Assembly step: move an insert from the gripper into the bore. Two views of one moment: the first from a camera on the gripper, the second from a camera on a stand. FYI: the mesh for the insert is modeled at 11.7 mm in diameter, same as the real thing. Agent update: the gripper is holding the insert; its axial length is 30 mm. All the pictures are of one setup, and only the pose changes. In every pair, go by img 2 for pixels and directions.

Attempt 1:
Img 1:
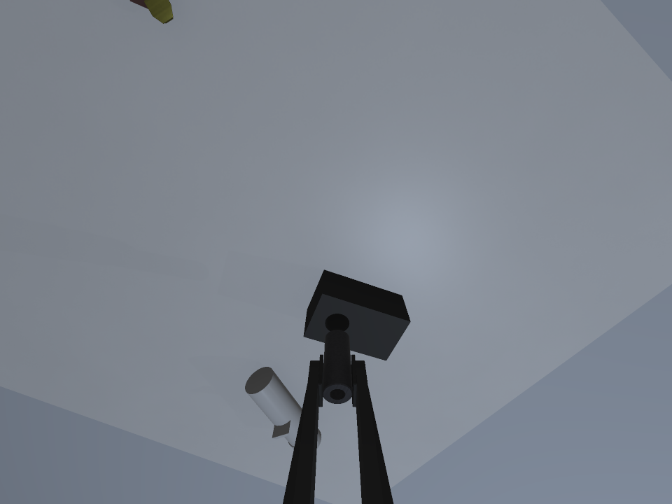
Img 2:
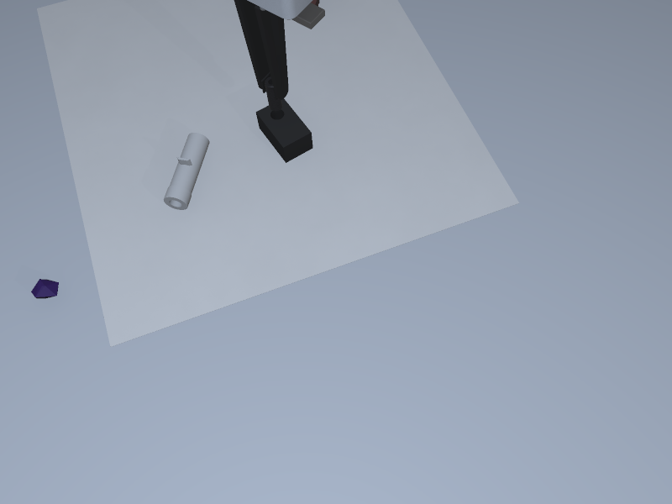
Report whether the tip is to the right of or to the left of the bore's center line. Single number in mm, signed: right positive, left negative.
0.0

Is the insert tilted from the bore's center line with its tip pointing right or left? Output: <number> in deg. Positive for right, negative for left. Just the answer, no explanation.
0

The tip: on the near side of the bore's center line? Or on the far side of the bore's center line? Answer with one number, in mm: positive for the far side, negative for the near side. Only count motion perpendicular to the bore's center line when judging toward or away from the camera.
0.0

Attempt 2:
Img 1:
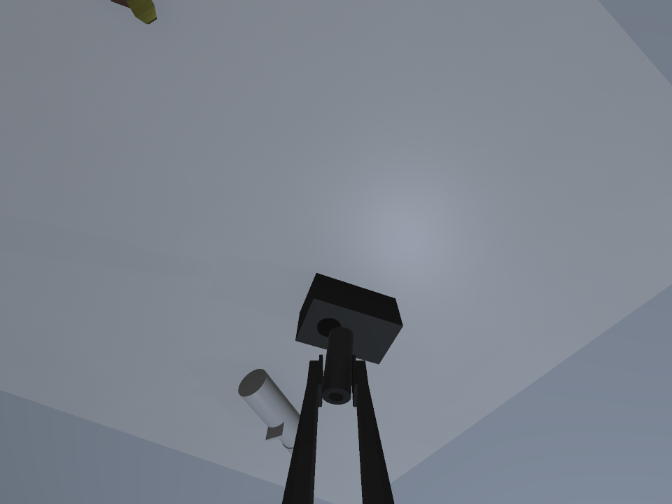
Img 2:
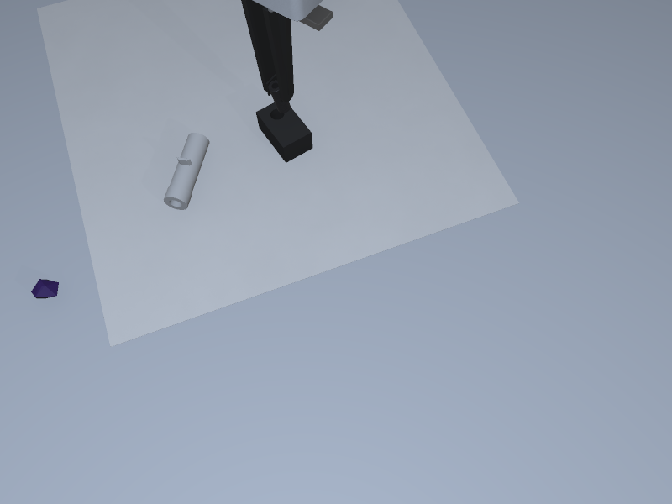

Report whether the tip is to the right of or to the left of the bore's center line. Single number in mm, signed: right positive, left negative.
6.9

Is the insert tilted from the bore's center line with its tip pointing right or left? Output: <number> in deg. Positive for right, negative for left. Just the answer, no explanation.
9

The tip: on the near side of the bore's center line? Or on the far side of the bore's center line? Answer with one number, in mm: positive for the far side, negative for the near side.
-1.6

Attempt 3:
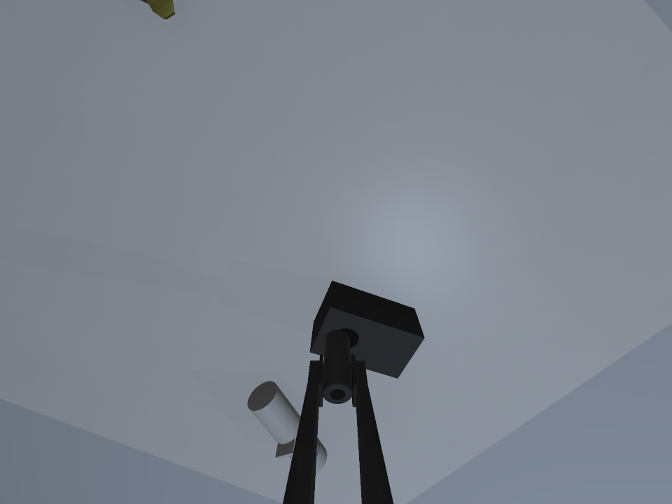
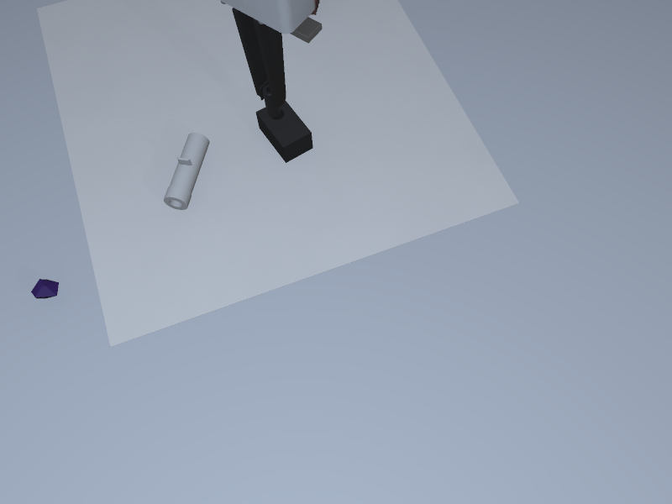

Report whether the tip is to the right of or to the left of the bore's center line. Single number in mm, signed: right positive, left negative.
-2.9

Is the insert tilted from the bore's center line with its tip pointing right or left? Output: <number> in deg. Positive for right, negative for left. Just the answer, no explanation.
0

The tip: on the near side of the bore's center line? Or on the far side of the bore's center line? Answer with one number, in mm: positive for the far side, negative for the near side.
2.8
